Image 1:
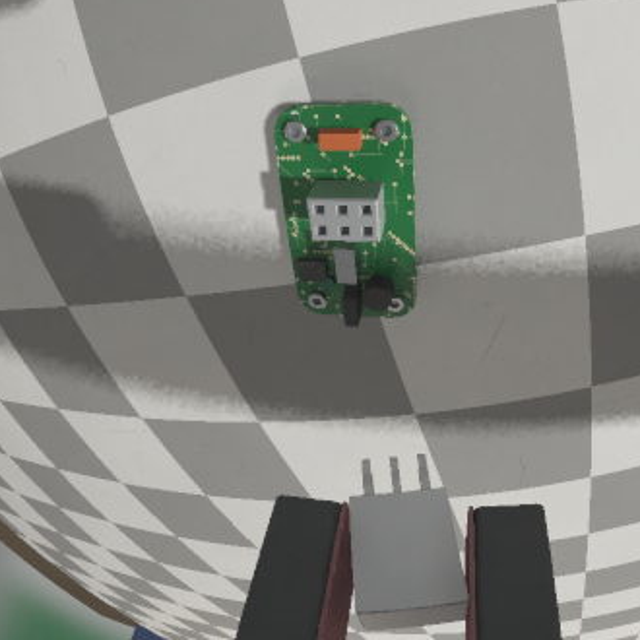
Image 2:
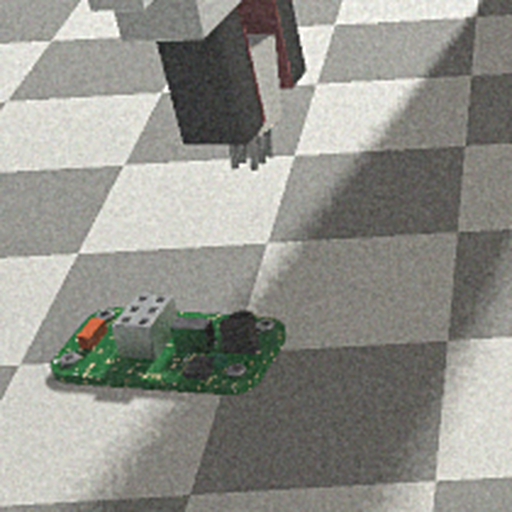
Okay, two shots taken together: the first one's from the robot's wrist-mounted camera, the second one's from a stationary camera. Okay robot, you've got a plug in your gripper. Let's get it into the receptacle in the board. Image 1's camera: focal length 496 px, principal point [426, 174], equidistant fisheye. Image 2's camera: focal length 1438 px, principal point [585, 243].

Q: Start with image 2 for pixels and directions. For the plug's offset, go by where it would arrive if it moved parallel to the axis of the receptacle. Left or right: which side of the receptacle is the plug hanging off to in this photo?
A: right
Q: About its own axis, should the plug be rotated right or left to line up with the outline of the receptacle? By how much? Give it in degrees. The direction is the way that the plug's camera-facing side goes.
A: 0.6° left
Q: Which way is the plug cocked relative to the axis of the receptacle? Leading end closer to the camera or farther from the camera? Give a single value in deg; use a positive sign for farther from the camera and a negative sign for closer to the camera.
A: -8.6
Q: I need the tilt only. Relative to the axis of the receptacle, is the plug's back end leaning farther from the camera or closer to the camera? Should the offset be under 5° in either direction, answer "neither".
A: Farther
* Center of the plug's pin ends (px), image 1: [394, 466]
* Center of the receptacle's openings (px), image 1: [343, 221]
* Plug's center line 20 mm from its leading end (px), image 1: [406, 559]
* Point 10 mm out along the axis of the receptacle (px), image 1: [333, 245]
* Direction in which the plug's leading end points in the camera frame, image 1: [-0.13, -0.39, 0.91]
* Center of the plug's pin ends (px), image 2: [252, 162]
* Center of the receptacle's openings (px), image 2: [142, 309]
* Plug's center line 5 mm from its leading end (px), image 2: [250, 143]
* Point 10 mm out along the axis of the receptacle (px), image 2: [134, 277]
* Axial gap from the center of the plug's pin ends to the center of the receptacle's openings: 37.9 mm
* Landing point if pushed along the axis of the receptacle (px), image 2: [276, 289]
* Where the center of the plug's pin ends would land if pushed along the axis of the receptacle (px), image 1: [407, 337]
